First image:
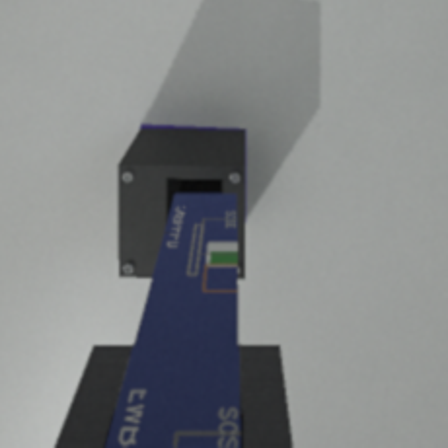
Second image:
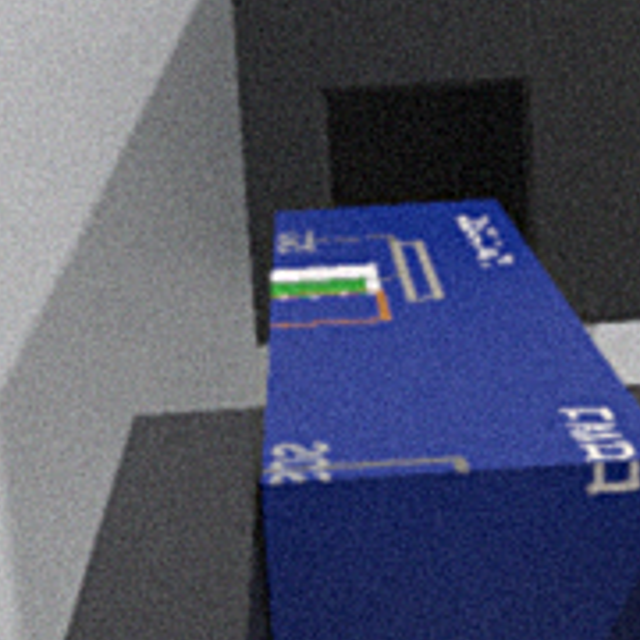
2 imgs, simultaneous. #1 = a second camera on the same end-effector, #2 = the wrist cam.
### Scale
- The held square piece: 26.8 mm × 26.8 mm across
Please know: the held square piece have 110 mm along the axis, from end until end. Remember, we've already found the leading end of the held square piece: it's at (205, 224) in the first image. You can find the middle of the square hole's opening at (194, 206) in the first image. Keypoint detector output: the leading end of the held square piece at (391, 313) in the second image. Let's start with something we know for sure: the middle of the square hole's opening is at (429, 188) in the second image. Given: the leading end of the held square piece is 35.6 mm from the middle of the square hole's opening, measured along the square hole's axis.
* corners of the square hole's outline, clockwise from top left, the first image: (167, 179), (221, 179), (222, 233), (167, 232)
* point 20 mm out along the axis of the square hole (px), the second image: (443, 205)
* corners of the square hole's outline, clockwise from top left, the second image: (325, 94), (524, 83), (530, 280), (337, 292)
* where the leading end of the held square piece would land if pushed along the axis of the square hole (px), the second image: (374, 270)
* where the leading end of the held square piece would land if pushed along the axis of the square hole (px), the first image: (211, 185)
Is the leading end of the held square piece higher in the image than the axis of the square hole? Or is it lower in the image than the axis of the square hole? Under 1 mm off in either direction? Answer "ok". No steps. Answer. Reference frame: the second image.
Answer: lower
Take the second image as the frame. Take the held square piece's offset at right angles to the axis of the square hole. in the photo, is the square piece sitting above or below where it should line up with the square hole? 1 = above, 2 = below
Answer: 2
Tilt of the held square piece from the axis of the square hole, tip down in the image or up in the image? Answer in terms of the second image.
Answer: up
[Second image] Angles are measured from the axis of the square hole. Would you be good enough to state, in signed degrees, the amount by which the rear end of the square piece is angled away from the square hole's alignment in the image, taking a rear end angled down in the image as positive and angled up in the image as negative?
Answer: +2°
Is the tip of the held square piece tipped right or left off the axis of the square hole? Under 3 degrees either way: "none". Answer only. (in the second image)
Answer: none
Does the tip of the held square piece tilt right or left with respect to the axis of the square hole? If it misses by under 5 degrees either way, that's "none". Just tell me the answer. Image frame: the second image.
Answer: none
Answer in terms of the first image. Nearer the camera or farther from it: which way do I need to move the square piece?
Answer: Farther from it.
